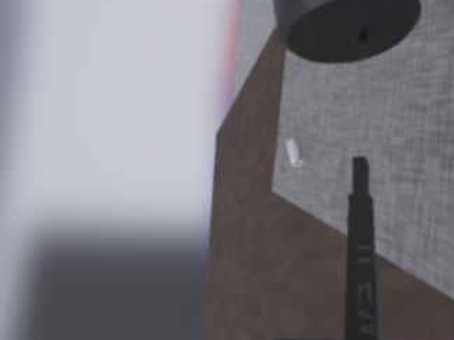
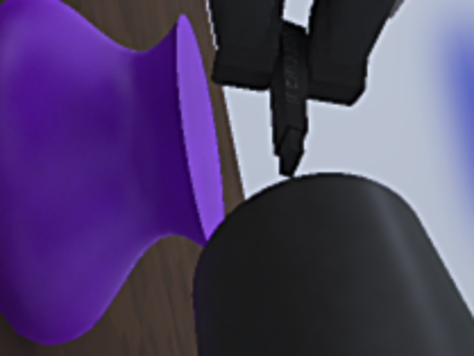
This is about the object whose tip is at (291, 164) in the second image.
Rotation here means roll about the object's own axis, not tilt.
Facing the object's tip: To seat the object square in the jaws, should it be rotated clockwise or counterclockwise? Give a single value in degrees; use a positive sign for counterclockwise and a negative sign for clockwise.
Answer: 12

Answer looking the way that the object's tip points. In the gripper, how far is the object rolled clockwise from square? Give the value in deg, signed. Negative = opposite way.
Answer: -12

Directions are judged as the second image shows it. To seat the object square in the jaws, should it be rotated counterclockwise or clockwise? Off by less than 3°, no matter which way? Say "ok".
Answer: counterclockwise
